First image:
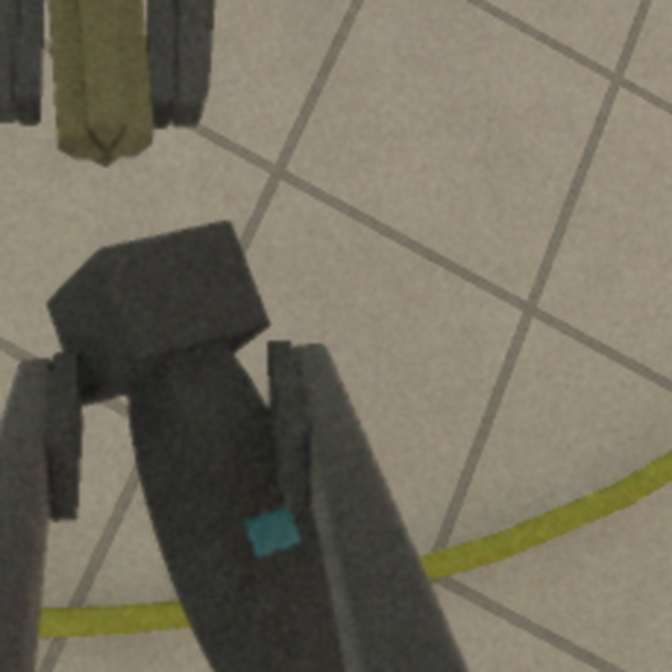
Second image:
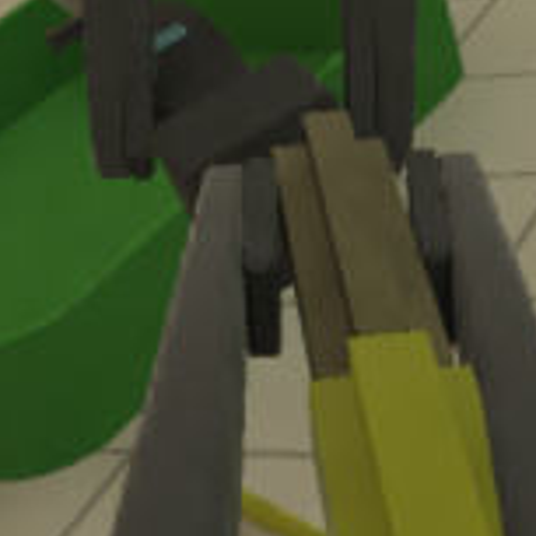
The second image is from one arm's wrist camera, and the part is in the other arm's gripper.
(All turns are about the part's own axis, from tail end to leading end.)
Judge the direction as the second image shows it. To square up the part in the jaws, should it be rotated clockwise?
Yes
